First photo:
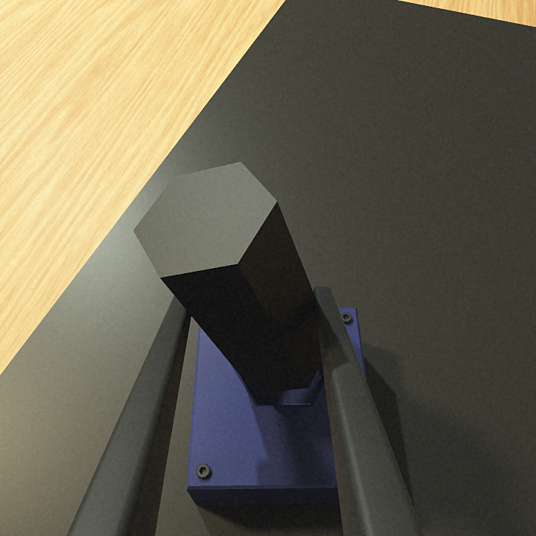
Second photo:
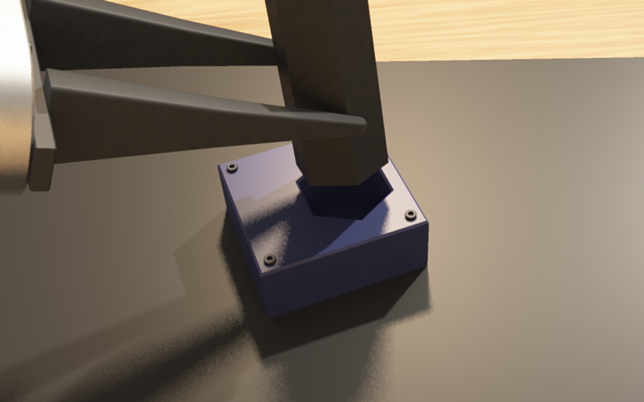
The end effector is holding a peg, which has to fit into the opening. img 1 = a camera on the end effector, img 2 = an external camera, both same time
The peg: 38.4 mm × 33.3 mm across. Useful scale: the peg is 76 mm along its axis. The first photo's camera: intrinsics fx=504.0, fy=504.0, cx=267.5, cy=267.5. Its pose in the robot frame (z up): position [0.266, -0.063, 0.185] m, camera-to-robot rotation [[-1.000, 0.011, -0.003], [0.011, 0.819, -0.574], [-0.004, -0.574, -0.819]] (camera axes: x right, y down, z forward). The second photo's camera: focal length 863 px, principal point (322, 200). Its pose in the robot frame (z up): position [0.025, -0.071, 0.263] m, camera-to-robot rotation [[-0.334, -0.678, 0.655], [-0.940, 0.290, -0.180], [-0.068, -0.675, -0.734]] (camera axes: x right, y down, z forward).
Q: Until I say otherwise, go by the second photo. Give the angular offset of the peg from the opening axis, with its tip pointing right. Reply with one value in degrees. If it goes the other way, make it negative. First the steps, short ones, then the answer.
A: Tip at (341, 163)
50 mm back along its center line: (323, 48)
If it were straight, that would be at (334, 65)
The difference has a component of 10.3 px left
At about 2.72 px/mm, that's 10.3 / 2.72 = 3.8 mm
Its tail end leans asin(3.8 / 50) = 4° that way, so its tip points right
Final answer: +4

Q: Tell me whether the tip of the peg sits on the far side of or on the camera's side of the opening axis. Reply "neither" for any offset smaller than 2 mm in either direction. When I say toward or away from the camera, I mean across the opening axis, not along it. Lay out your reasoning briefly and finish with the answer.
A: The second photo: tip at (341, 163), opening at (344, 185)
The first photo: tip at (280, 347), opening at (283, 361)
Let g be the gap along the axis, d the offset away from the second photo's camera, and s the offset to the right in the second photo
s ≈ -0.3 mm
In the second photo it looks 9.0 mm out along the axis: 0.69 g + 0.72 d = 9.0
In the first photo it looks -1.1 mm across the axis (right is positive): -0.97 d + 0.23 s = -1.1
Solving: g = 11.9 mm, d = 1.1 mm
Final answer: neither

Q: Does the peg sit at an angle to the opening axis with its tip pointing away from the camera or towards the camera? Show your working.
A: Tip at (341, 163)
50 mm back along its center line: (323, 48)
If it were straight, that would be at (334, 65)
The difference has a component of 22.1 px away from the camera
At about 1.69 px/mm, that's 22.1 / 1.69 = 13.1 mm
Its tail end leans asin(13.1 / 50) = 15° that way, so its tip points towards the camera
Final answer: Towards
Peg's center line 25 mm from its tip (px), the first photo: (261, 314)
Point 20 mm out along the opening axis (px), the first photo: (284, 337)
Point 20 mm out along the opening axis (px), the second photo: (341, 151)
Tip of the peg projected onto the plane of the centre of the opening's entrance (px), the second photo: (343, 184)
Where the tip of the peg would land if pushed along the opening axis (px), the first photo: (280, 361)
